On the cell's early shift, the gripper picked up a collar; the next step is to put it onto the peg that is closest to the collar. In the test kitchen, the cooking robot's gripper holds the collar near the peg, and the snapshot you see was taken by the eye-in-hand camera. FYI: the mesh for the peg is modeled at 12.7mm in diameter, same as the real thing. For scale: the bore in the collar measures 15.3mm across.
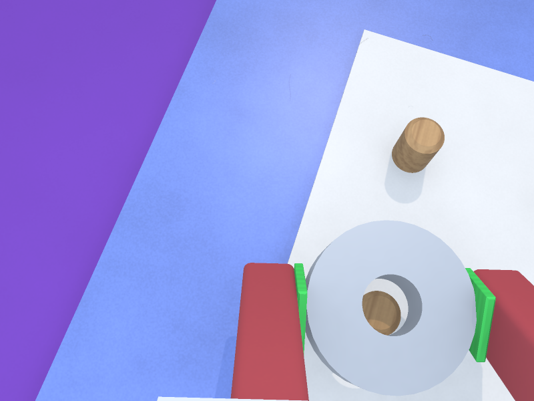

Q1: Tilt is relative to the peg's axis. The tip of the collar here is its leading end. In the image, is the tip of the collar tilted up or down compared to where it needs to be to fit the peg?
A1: up

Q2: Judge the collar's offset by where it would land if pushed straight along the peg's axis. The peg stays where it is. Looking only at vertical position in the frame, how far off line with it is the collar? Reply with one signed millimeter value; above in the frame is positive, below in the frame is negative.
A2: +1.1 mm
